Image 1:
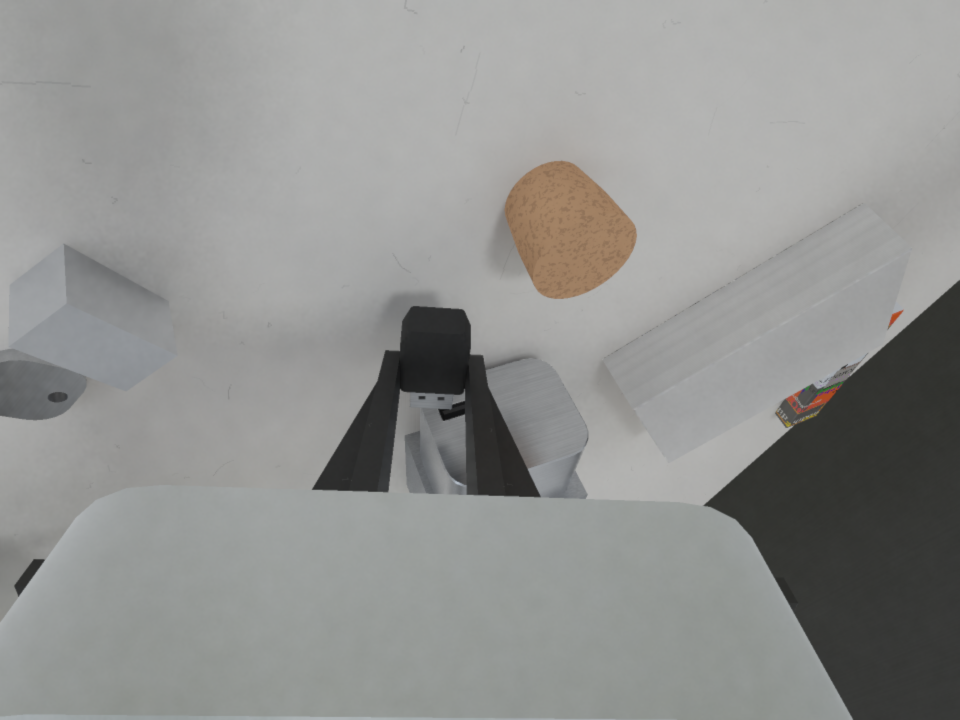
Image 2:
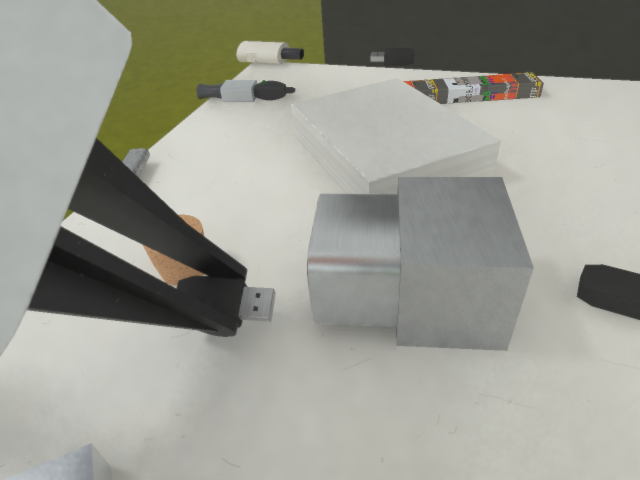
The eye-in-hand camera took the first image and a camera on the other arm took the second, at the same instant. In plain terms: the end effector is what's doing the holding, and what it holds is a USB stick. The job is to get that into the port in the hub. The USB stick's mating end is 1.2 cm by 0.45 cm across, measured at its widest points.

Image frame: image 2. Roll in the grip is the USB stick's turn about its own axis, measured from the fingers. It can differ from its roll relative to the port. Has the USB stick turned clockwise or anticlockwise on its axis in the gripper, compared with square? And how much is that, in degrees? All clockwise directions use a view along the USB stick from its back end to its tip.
0 deg
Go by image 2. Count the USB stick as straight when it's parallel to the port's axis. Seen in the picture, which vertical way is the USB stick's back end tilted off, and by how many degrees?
Up, 2°
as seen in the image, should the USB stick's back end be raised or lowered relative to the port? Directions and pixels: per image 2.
it should be lowered.
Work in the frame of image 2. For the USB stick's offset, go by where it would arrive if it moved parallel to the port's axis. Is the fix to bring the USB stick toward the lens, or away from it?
Away from the lens, 9 mm.
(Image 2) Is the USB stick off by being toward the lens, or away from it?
Toward the lens, 9 mm.
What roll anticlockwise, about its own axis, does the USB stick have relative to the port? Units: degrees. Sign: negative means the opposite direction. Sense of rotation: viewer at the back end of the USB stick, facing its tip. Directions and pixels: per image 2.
-22
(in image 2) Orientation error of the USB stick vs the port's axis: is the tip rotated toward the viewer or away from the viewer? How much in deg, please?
0 deg
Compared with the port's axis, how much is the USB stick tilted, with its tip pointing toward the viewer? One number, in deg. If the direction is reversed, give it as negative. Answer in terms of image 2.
0
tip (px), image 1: (431,402)
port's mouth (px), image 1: (458,409)
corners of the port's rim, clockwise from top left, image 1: (437,408), (474,397), (479,410), (442,421)
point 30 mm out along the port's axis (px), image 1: (464,352)
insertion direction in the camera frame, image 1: [-0.07, 0.58, 0.81]
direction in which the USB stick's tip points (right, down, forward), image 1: [-0.10, 0.58, 0.81]
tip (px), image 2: (272,305)
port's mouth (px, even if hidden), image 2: (315,291)
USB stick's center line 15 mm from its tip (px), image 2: (234,302)
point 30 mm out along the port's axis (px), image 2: (241,289)
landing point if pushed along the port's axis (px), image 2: (311,306)
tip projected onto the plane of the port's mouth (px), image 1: (430,427)
